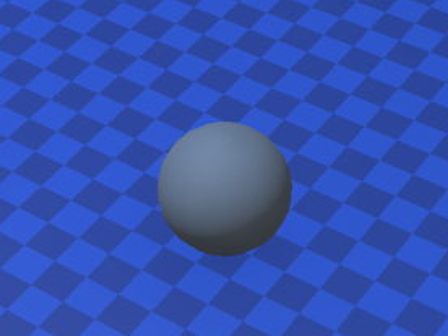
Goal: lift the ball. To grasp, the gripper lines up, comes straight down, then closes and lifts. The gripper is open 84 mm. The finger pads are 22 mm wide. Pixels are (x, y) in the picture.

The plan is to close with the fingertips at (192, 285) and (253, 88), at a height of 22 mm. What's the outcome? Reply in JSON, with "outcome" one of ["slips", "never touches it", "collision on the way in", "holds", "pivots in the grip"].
{"outcome": "holds"}
